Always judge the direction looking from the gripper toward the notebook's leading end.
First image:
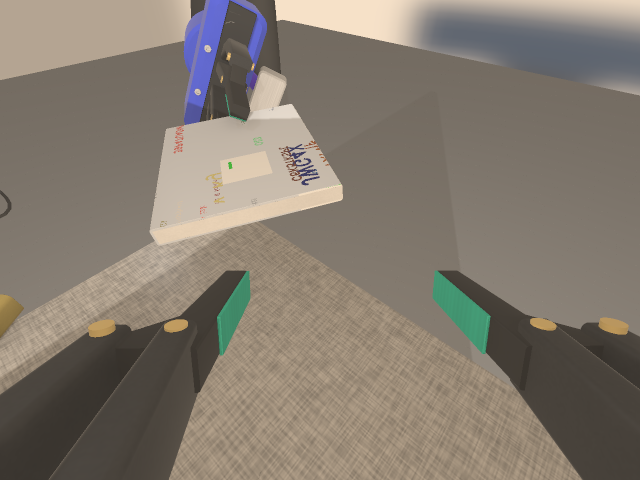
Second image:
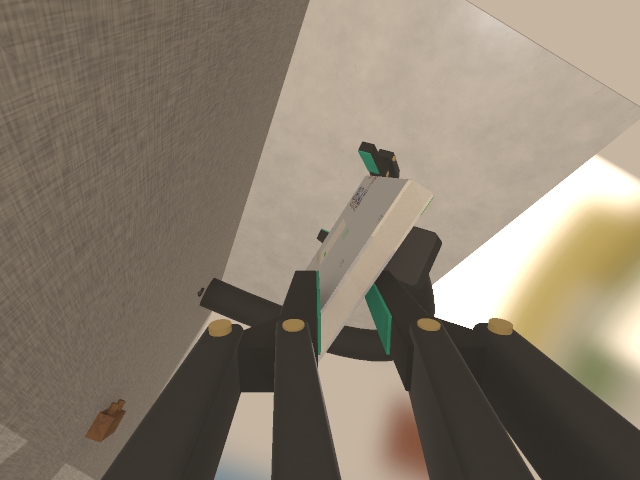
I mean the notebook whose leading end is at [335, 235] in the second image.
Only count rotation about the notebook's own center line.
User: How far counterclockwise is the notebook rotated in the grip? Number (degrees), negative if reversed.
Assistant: -31

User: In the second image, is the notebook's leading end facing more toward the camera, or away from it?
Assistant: Away
